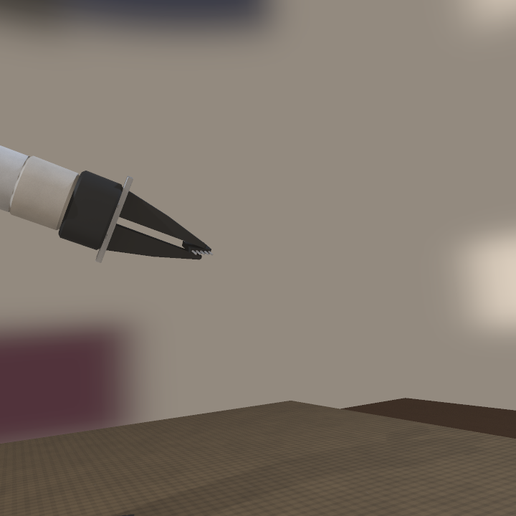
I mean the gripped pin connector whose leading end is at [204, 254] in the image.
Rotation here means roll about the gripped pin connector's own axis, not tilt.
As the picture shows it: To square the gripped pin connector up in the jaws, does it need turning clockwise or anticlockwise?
Clockwise
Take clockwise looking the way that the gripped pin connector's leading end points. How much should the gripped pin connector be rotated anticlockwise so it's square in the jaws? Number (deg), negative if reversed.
13
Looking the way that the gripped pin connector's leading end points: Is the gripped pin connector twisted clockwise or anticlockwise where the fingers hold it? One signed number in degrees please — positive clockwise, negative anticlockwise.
13
